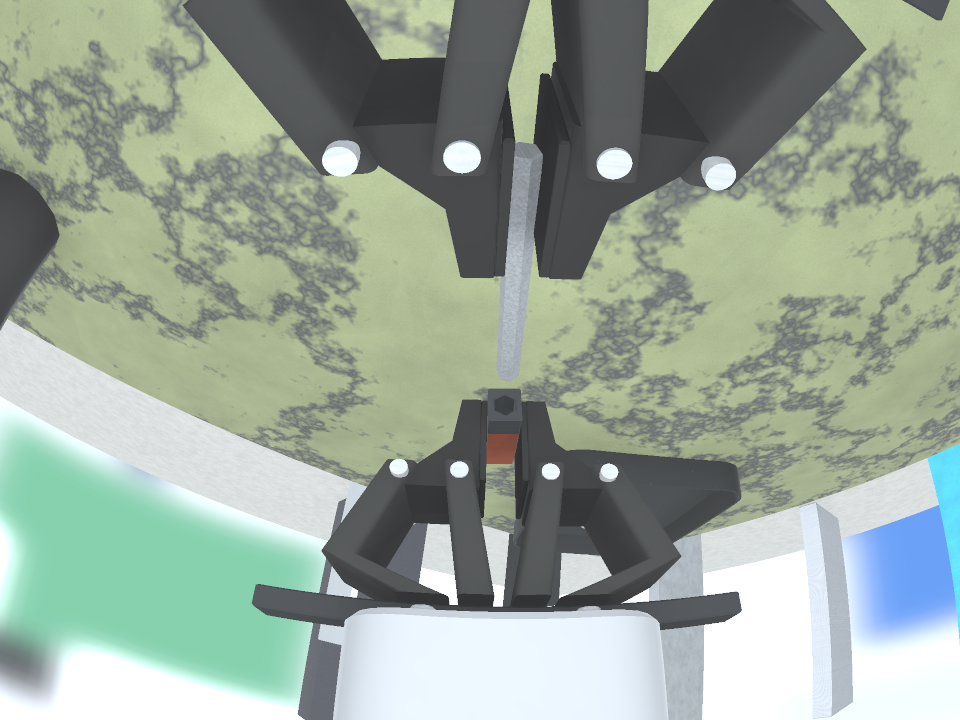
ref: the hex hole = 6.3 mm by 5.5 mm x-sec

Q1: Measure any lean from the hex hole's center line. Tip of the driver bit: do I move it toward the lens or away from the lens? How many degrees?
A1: Toward the lens, 2°
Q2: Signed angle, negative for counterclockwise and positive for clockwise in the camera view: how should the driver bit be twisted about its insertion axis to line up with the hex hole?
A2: 16°
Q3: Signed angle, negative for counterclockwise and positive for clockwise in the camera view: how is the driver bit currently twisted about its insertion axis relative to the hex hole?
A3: -16°
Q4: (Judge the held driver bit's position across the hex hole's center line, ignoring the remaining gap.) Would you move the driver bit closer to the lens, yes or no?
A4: Yes
